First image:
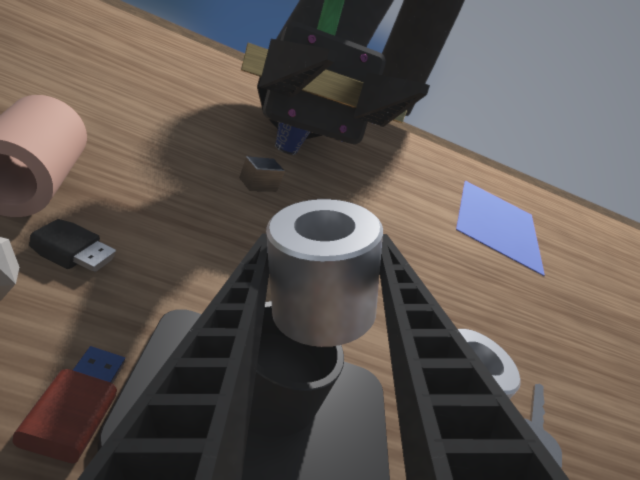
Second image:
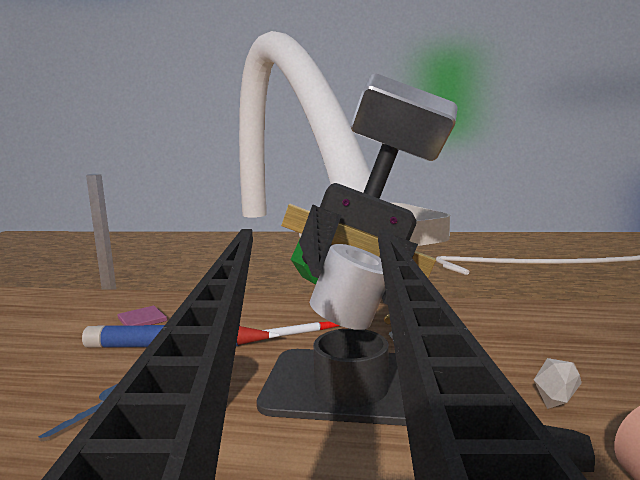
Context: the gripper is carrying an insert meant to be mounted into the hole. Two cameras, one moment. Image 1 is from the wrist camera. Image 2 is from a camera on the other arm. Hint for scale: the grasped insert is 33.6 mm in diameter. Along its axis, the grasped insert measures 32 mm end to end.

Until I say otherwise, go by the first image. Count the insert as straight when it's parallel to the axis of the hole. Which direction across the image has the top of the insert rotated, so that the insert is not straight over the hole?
Left

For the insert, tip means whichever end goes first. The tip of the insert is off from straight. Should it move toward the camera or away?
toward

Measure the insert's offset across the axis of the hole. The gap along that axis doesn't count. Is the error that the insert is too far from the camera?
Yes

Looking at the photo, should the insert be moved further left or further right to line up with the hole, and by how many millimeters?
Further left, 4.8 mm
